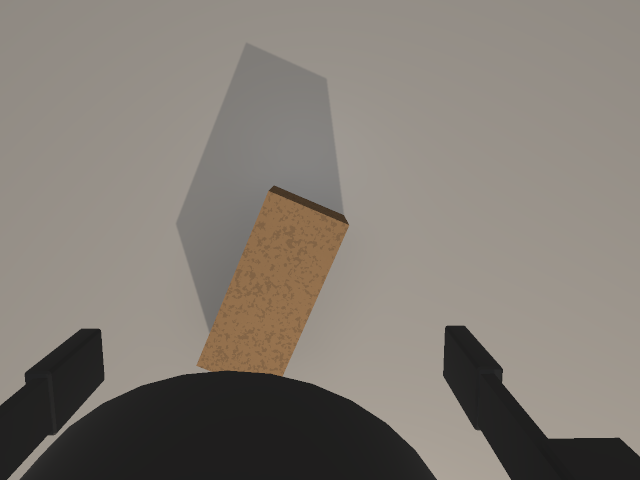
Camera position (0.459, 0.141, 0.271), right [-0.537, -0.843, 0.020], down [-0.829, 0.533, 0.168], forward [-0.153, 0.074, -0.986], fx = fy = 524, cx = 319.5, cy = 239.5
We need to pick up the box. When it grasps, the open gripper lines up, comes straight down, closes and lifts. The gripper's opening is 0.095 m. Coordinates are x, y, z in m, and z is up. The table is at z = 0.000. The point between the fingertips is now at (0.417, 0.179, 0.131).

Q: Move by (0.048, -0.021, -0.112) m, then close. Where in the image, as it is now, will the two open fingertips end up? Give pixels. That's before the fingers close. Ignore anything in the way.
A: (171, 159) and (371, 159)

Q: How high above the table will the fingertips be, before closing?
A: 0.019 m

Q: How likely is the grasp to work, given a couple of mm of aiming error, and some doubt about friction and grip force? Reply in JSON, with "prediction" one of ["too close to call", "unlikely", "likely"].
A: {"prediction": "unlikely"}

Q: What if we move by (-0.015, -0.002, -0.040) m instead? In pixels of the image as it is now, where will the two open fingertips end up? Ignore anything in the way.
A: (175, 342) and (440, 340)

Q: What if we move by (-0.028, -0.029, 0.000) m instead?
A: (246, 380) and (579, 376)

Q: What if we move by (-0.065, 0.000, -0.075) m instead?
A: (259, 407) and (474, 405)

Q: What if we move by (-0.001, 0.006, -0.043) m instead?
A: (139, 319) and (402, 317)

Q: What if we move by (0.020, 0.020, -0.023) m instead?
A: (42, 309) and (340, 307)

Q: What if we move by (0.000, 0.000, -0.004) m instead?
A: (109, 348) and (439, 345)

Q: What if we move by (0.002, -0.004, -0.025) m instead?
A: (138, 313) and (431, 311)
